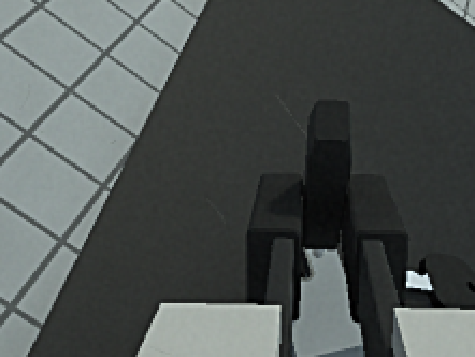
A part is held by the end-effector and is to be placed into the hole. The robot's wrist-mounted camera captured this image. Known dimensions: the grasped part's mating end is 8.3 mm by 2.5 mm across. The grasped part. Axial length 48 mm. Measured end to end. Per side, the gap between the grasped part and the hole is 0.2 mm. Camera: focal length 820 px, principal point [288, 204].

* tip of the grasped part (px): [318, 241]
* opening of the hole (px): [301, 262]
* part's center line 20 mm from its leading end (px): [323, 198]
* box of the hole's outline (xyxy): [292, 246, 311, 278]
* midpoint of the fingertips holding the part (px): [322, 210]
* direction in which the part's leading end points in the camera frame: [-0.02, 0.48, 0.88]
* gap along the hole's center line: 7 mm
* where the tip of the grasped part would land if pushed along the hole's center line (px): [317, 256]
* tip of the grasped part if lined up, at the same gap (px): [301, 247]
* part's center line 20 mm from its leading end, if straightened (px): [320, 192]

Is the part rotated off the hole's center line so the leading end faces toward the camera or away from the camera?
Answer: away

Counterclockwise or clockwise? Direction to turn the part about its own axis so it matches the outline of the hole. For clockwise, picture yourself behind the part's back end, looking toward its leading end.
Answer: counterclockwise

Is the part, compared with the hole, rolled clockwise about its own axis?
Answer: yes

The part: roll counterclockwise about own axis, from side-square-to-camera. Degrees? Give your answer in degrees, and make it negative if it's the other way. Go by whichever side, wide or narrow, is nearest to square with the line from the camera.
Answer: +5.5

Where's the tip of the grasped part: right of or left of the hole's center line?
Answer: right

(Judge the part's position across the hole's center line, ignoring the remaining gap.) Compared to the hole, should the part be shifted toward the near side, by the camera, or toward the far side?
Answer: Toward the near side, 2 mm.
